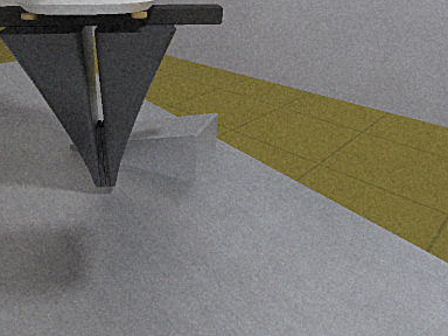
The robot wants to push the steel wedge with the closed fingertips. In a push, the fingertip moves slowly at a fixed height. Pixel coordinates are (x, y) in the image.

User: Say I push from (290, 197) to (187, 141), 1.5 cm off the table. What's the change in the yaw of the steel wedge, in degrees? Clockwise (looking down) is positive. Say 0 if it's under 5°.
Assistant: 0
